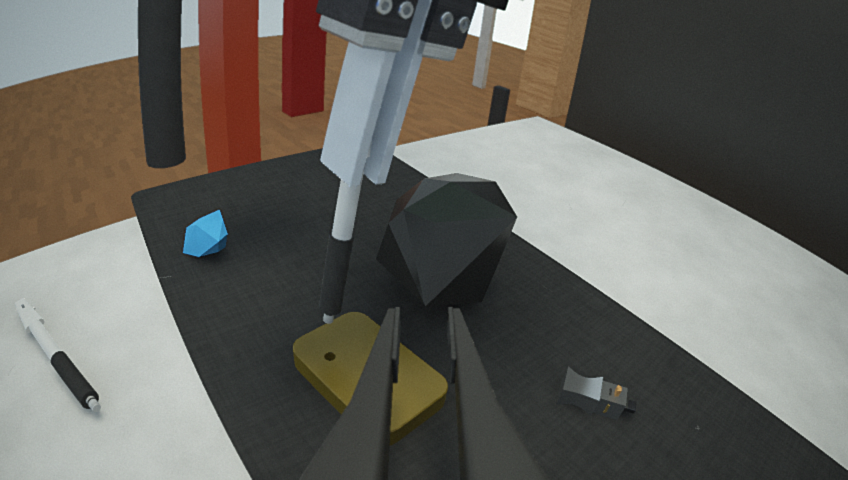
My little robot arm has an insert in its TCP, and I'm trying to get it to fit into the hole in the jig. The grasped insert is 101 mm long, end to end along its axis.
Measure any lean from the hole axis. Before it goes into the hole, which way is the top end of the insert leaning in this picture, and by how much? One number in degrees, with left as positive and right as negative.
-8°
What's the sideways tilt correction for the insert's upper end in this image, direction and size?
Left, 8°
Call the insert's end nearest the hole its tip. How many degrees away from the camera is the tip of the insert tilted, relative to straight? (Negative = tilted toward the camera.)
-6°
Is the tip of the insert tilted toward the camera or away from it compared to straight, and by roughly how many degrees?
Toward the camera, 6°
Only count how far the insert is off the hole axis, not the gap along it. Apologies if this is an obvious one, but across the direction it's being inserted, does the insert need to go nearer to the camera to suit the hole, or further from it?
nearer
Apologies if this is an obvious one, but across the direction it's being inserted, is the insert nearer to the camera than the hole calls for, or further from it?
further
